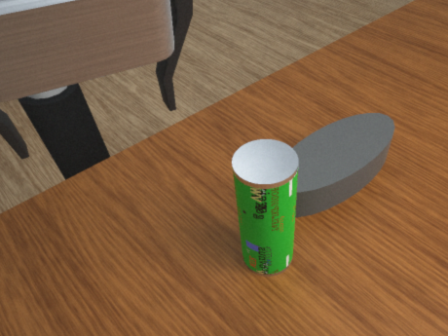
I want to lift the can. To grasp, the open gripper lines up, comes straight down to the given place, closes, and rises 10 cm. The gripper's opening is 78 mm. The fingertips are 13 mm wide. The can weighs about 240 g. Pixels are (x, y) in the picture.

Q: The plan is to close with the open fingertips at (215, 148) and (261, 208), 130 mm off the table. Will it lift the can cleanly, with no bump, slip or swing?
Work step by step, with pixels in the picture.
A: Way in: clear.
The fingers overlap it by 4 mm from their tips.
They only catch its edge, so the first finger pushes it aside.
Answer: No
